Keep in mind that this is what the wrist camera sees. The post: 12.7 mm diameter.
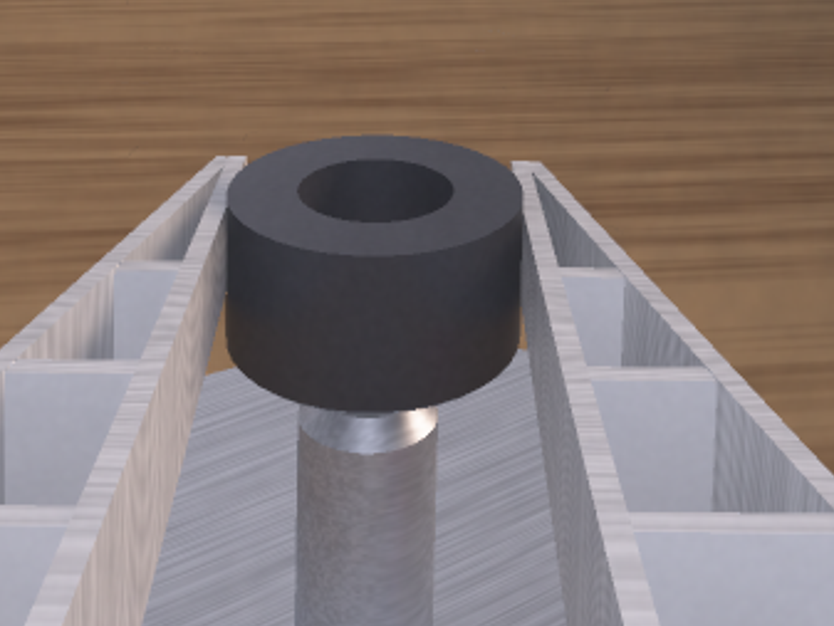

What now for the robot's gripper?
It's lined up and straight, so guide it straight on.

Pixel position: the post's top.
(368, 391)

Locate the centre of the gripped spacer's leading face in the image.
(373, 332)

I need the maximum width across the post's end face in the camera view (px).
95 px

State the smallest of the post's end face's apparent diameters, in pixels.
51 px

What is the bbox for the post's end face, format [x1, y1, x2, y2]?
[321, 366, 416, 418]

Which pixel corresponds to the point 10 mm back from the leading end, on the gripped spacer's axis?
(375, 225)

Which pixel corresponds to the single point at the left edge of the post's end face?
(320, 391)

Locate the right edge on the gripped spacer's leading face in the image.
(519, 332)

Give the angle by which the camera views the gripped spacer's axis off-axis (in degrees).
62°

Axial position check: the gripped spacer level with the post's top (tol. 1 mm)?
No

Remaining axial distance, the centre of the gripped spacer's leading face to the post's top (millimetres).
6 mm

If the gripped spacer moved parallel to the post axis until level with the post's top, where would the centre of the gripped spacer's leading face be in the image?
(372, 391)
